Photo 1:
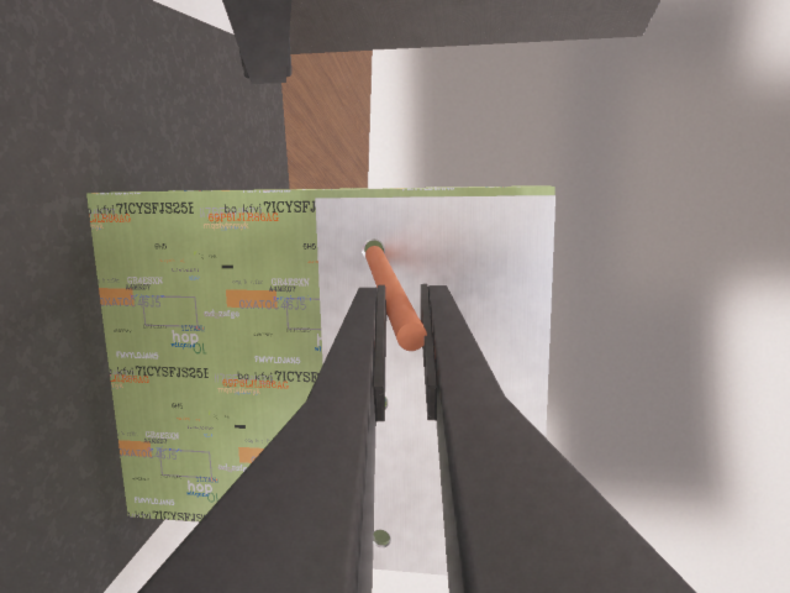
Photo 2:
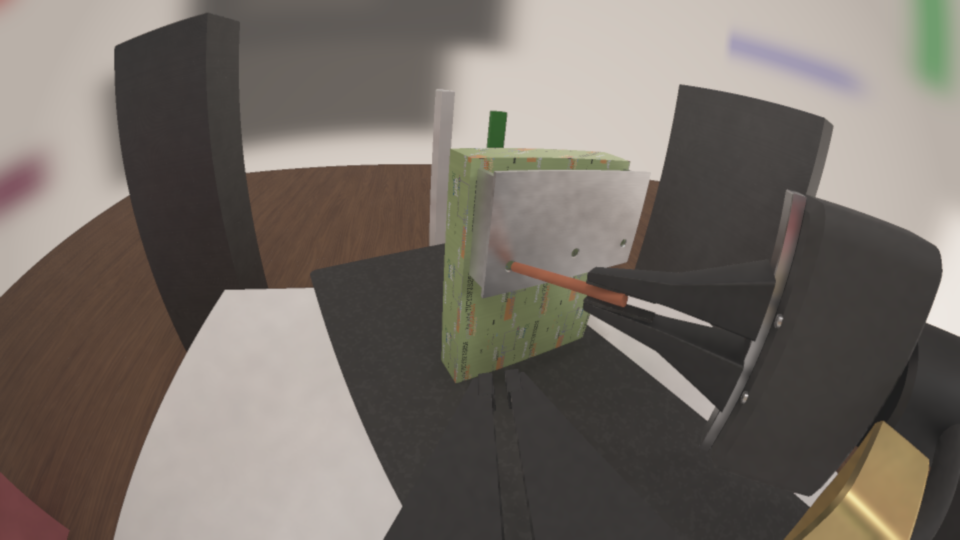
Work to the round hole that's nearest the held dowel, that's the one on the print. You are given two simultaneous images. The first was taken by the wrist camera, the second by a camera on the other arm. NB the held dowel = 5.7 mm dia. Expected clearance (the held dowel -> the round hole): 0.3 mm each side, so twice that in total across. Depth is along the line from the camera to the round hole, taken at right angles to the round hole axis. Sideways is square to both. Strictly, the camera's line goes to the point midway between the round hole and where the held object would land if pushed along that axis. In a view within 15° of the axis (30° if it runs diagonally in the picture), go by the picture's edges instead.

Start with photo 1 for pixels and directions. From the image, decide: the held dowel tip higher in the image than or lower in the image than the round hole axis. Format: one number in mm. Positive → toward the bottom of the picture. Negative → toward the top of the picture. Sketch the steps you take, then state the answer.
Tip at (374, 255), round hole at (373, 250)
Gap along the axis ≈ 2.7 mm
Pushed straight in, it lands at (376, 253)
Its miss has a component of 3.6 px toward the bottom of the picture
Scale that way ≈ 3.14 px/mm
Offset = 3.6 / 3.14 = 1.1 mm
Final answer: 1.1
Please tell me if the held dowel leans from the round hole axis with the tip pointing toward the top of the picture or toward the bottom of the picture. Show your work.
Tip at (374, 255)
50 mm back along its center line: (395, 300)
If it were straight, that would be at (332, 283)
The difference has a component of 17.0 px toward the bottom of the picture
At about 4.32 px/mm, that's 17.0 / 4.32 = 3.9 mm
Its tail end leans asin(3.9 / 50) = 4° that way, so its tip points toward the top of the picture
Final answer: up
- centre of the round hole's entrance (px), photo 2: (510, 266)
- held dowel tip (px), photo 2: (515, 266)
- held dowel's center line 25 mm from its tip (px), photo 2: (545, 276)
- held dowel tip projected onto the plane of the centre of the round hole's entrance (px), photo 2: (512, 264)
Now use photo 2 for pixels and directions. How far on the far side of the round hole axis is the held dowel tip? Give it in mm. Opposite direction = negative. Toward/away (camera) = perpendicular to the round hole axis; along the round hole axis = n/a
0.4
